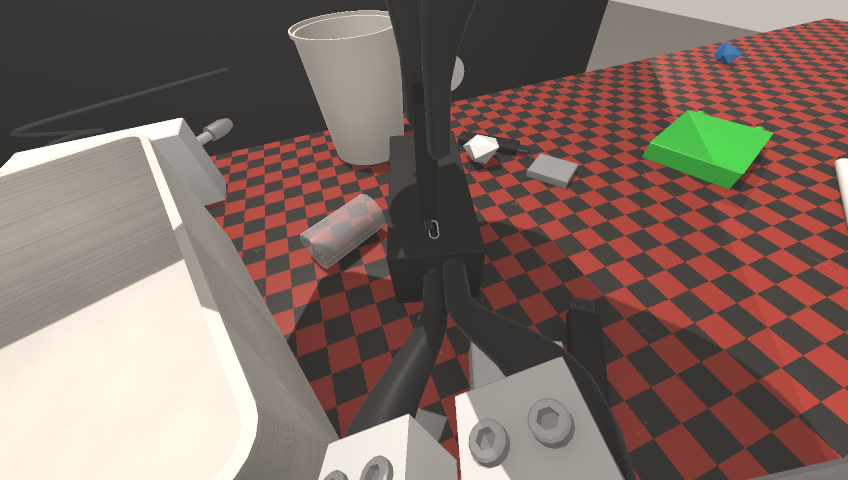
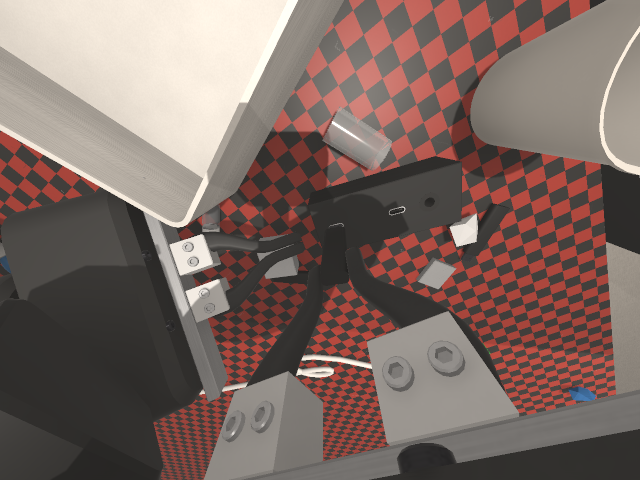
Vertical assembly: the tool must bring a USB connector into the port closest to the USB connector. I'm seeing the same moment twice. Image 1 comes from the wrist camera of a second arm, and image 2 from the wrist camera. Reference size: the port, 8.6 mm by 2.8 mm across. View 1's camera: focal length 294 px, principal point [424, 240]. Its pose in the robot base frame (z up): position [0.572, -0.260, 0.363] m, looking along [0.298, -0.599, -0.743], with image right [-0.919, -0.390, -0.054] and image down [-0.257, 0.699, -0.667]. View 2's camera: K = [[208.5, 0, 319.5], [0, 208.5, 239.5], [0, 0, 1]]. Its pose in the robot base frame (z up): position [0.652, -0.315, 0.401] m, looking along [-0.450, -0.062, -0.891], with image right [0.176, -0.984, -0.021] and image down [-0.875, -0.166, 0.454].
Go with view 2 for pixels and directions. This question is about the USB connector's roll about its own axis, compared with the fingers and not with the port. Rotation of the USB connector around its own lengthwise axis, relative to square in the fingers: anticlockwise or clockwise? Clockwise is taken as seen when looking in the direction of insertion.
Clockwise
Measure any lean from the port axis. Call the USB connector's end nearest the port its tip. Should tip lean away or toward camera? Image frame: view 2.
away
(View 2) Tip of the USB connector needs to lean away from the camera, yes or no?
Yes
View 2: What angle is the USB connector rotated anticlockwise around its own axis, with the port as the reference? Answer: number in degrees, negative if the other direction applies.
-3
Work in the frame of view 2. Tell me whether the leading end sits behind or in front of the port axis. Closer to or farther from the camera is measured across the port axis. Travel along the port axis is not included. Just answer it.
In front
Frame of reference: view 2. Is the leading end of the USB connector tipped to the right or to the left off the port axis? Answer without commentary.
Right
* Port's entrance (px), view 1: [433, 229]
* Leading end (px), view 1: [428, 222]
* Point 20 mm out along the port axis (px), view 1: [431, 187]
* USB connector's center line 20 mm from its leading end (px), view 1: [427, 180]
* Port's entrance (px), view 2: [335, 227]
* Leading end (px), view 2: [335, 226]
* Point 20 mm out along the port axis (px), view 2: [337, 242]
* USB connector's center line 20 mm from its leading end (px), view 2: [335, 243]
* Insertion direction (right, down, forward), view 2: [0.02, -0.45, 0.89]
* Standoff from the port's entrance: 4 mm
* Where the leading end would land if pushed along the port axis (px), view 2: [335, 224]
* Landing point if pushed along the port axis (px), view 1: [428, 229]
